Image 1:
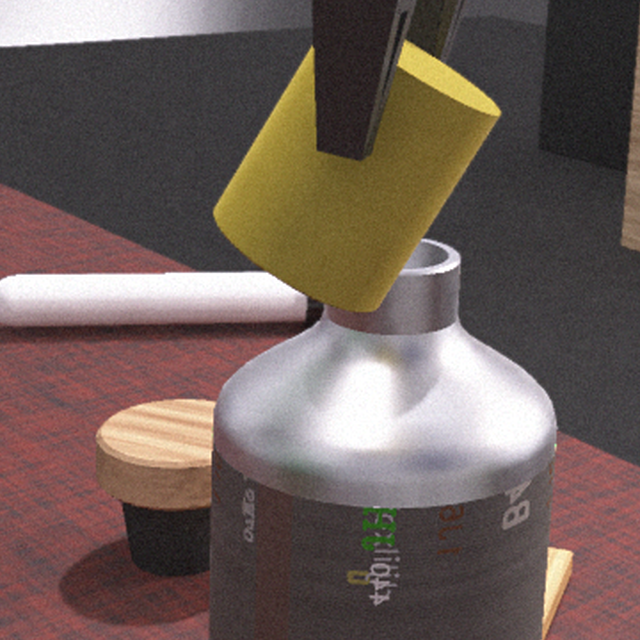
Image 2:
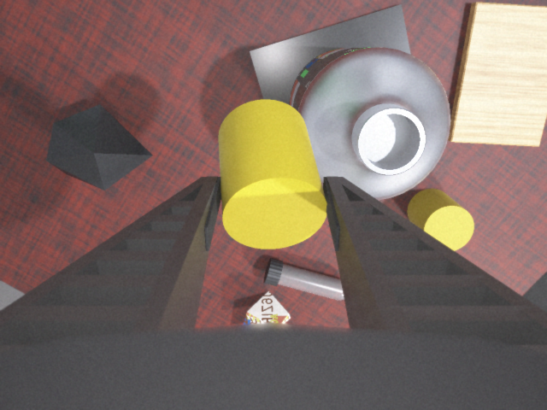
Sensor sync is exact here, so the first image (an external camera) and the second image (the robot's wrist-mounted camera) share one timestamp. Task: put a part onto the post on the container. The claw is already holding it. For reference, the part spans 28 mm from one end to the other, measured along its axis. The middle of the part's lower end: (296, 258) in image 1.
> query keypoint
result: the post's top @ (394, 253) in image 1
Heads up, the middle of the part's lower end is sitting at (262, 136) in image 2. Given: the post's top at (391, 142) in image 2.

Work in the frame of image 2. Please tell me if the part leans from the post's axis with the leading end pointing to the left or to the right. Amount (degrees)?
Left, 6°

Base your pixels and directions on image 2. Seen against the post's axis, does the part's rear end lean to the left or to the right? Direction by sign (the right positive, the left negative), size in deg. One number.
6

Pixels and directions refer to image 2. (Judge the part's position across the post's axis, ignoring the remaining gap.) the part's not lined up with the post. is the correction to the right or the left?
to the right

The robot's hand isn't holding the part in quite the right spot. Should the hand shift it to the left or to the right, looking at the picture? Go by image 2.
It should shift it to the right.

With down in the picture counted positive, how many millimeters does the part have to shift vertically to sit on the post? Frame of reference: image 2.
3 mm

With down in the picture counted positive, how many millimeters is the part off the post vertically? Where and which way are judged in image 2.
-3 mm

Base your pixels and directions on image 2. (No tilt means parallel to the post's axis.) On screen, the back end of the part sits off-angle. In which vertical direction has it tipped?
Down

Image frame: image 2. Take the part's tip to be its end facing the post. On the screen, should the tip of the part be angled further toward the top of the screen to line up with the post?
No

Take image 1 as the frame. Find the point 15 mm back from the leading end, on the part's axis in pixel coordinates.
(359, 155)

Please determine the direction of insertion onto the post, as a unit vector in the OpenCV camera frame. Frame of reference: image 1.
[-0.06, 0.97, 0.23]

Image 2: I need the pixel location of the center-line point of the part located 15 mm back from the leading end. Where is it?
(268, 175)

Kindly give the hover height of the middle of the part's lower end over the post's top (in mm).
9 mm

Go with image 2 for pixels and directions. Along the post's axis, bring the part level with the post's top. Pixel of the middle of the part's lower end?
(263, 130)

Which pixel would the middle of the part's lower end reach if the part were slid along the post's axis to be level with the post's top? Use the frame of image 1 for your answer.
(294, 328)
